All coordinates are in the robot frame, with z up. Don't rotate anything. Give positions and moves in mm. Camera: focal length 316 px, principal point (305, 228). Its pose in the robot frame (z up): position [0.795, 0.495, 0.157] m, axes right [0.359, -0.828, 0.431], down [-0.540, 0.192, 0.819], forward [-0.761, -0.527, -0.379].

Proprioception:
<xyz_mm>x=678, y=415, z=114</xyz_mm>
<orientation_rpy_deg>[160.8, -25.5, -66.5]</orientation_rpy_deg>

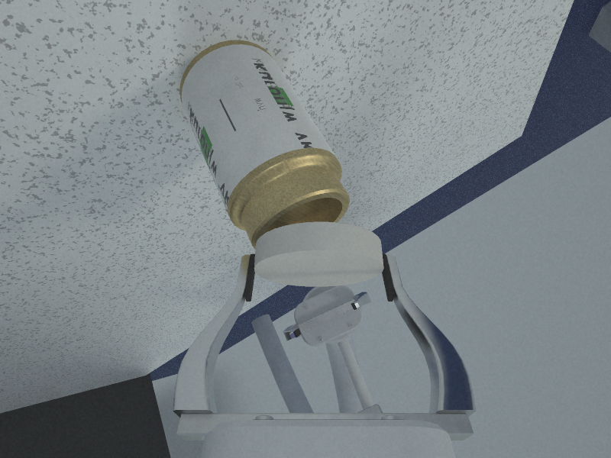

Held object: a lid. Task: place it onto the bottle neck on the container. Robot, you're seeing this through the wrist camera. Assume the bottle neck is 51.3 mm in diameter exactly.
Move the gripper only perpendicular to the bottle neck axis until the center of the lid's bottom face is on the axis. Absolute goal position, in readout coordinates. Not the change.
x=679, y=417, z=114
